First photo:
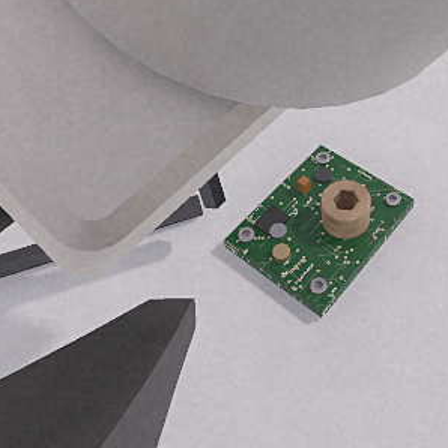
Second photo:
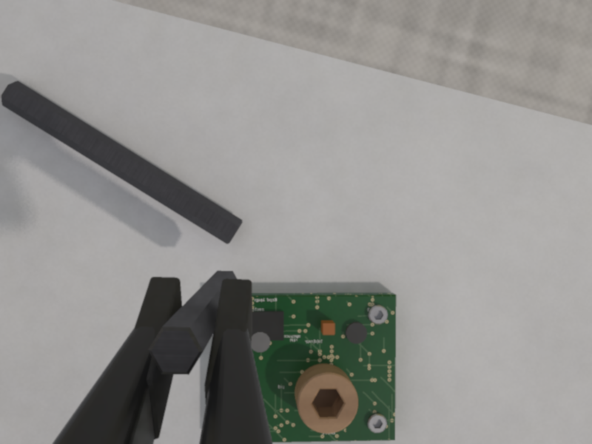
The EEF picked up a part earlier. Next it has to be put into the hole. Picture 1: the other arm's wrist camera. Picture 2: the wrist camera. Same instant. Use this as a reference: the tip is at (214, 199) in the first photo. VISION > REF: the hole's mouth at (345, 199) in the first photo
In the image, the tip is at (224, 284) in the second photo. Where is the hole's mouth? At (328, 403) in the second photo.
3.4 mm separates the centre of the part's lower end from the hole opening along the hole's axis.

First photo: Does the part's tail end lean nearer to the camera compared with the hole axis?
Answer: Yes
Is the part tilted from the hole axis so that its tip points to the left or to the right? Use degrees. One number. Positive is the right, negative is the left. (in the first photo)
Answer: 2
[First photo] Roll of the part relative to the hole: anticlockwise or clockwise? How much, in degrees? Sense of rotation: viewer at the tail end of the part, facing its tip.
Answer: 1° clockwise
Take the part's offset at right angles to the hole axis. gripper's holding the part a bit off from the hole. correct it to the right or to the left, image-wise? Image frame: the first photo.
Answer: to the right
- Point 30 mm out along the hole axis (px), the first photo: (344, 139)
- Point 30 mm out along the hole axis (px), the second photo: (343, 442)
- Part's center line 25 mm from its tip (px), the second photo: (213, 299)
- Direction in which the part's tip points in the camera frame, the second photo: [-0.01, -0.04, 1.00]
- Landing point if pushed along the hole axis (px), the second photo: (225, 282)
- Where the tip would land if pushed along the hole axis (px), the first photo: (215, 205)
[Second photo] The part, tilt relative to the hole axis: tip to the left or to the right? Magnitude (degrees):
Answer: 3° right
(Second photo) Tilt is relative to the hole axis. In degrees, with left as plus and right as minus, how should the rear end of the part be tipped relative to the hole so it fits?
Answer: -3°
